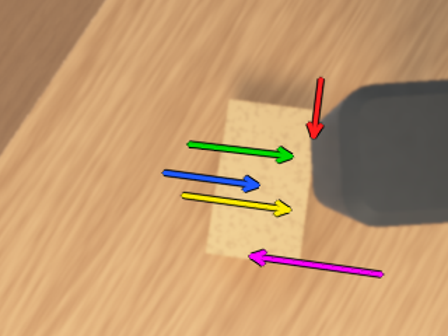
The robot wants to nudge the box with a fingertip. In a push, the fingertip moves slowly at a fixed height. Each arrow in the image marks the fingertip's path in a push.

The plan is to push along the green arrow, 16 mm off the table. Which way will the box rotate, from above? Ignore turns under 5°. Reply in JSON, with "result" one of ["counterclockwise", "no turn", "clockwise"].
{"result": "clockwise"}

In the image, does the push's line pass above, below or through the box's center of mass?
Above it

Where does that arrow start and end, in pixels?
From (189, 144) to (290, 156)
